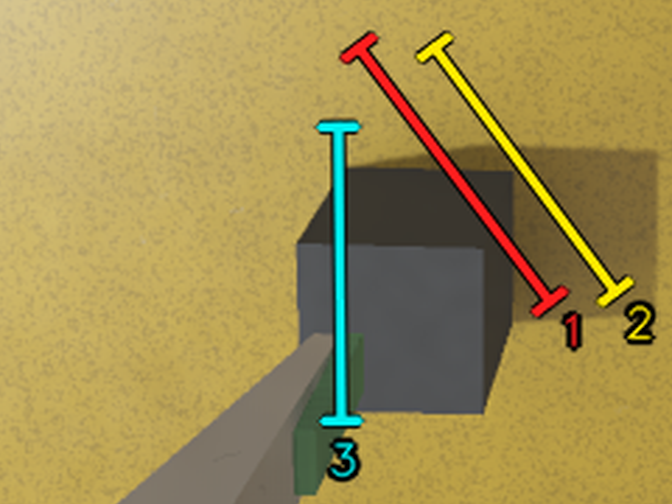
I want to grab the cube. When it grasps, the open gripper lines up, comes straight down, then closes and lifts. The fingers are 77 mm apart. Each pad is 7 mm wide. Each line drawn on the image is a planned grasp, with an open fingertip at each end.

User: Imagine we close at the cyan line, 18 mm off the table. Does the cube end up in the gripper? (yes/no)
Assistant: yes
